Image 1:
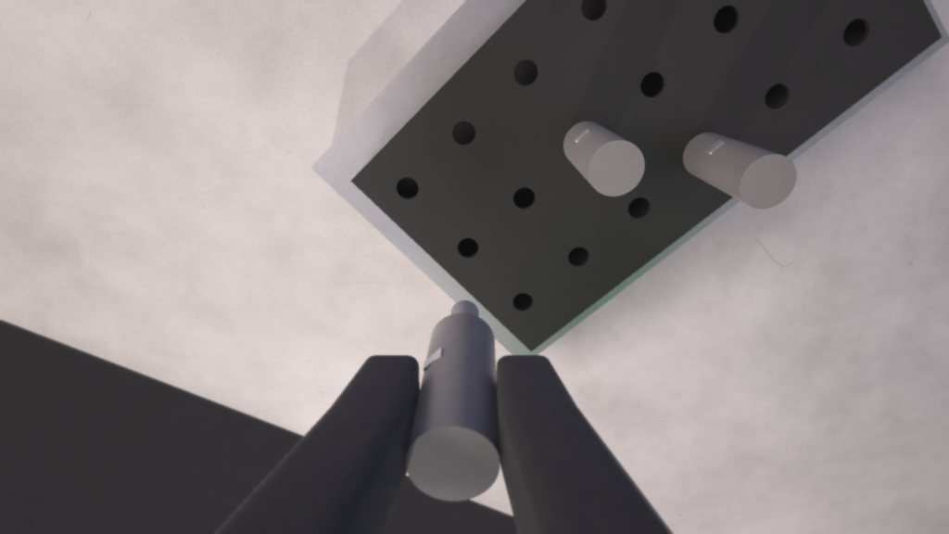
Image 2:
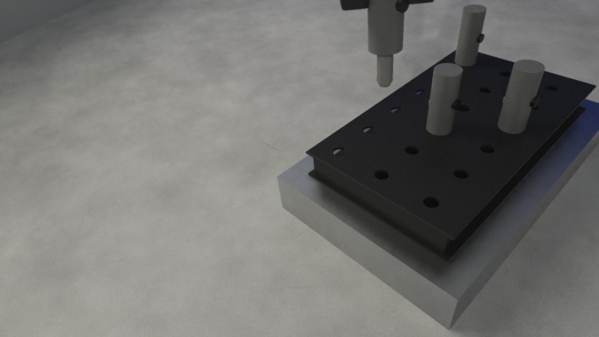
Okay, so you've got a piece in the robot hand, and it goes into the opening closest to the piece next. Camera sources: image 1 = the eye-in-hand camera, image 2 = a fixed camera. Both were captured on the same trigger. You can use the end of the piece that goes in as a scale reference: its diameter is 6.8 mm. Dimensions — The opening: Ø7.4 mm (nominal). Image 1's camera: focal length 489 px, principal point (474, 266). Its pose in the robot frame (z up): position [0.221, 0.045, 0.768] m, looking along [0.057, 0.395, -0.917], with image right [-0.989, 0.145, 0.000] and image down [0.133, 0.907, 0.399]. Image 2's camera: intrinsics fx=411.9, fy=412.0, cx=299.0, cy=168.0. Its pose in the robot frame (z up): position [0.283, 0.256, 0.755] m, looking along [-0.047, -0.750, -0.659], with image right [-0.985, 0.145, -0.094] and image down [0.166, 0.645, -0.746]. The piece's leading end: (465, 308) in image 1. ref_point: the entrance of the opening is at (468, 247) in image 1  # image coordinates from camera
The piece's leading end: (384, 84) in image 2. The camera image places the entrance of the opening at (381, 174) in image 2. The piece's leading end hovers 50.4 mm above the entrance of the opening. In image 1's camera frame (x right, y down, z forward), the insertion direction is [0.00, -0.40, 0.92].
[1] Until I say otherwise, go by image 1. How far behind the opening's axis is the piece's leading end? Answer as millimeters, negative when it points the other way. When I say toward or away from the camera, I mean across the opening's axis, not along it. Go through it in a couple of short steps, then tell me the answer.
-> Image 1: leading end at (465, 308), opening at (468, 247)
Image 2: leading end at (384, 84), opening at (381, 174)
Let g be the gap along the axis, d the offset away from image 1's camera, and s the offset to the right in image 1
s ≈ -0.2 mm
In image 1 it looks 15.3 mm out along the axis: 0.36 g + 0.93 d = 15.3
In image 2 it looks 39.2 mm out along the axis: 0.74 g - 0.67 d + 0.1 s = 39.2
Solving: g = 50.3 mm, d = -3.0 mm
Final answer: -3.0
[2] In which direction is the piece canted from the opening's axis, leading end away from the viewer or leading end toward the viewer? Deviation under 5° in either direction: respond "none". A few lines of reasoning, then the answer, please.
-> Leading end at (465, 308)
50 mm back along its center line: (454, 448)
If it were straight, that would be at (459, 460)
The difference has a component of 11.3 px toward the viewer
At about 4.88 px/mm, that's 11.3 / 4.88 = 2.3 mm
Its tail end leans asin(2.3 / 50) = 3° that way, so its leading end points away from the viewer
Final answer: none
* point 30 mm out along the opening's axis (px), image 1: (466, 285)
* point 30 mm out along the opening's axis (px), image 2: (384, 127)
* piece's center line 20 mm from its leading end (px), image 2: (385, 40)
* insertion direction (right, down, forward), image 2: [0.09, 0.75, 0.66]
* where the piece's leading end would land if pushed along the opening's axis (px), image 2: (380, 170)
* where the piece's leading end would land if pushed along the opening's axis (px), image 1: (467, 239)
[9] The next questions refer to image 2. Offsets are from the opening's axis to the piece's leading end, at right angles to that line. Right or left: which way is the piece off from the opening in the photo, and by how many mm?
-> Left, 0.7 mm
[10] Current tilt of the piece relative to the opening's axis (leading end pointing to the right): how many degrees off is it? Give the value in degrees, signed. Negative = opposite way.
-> 1
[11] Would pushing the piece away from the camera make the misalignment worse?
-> Yes
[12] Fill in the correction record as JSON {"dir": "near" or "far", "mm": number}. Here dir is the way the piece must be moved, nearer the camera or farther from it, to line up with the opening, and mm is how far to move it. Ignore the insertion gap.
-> {"dir": "near", "mm": 3.1}
